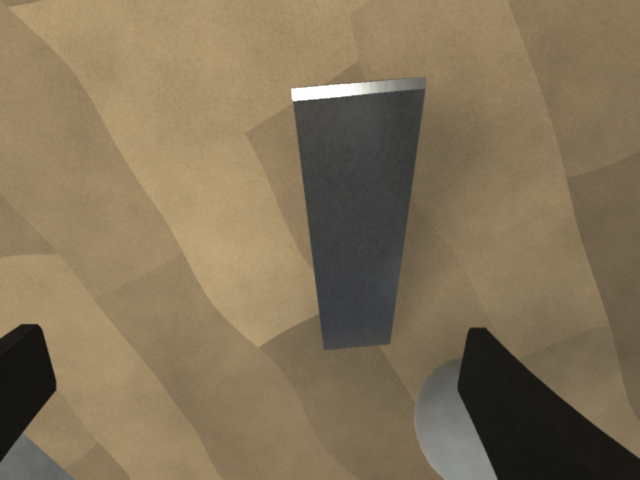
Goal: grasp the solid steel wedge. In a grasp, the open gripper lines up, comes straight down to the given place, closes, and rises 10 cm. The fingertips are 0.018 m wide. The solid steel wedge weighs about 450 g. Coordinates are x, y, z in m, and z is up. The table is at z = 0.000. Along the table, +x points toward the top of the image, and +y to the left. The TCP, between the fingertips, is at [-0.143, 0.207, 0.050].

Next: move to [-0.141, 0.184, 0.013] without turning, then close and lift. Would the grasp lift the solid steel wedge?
Yes

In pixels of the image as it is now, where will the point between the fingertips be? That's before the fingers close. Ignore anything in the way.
[345, 274]

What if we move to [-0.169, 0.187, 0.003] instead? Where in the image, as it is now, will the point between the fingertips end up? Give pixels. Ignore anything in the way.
[333, 329]

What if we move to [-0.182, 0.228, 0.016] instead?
[217, 387]

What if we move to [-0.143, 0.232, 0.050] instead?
[148, 359]

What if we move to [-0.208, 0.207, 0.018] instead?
[279, 446]
